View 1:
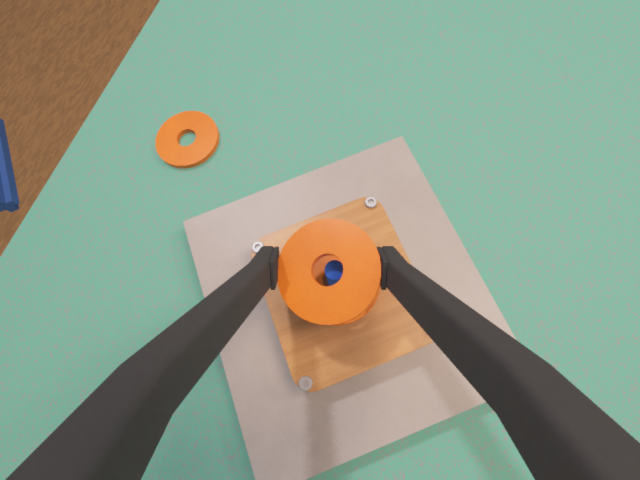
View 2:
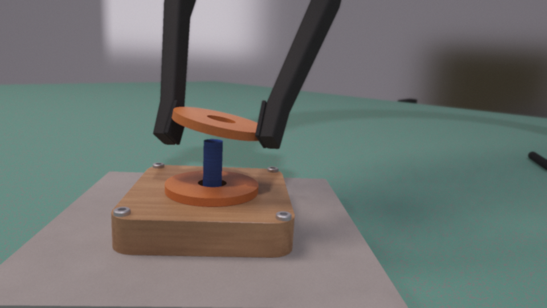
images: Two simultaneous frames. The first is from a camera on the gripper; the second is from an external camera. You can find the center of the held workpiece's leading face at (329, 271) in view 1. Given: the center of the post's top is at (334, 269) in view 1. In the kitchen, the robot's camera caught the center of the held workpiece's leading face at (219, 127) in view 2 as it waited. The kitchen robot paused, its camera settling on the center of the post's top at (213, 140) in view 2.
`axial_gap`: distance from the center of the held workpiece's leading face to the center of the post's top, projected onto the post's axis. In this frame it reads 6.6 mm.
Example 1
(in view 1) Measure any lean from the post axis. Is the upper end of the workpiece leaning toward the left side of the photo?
Yes

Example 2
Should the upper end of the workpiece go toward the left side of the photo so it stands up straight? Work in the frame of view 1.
No

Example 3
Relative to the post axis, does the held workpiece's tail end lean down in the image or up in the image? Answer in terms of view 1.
Down

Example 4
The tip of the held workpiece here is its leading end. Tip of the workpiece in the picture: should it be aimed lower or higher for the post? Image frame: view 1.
lower

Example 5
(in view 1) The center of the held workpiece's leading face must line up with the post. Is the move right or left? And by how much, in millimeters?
Right, 2.1 mm
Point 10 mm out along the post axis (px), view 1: (333, 264)
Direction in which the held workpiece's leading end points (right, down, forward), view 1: [0.25, 0.24, 0.94]
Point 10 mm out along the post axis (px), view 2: (213, 120)
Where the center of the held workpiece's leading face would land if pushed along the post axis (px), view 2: (219, 140)
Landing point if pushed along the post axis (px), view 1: (329, 274)
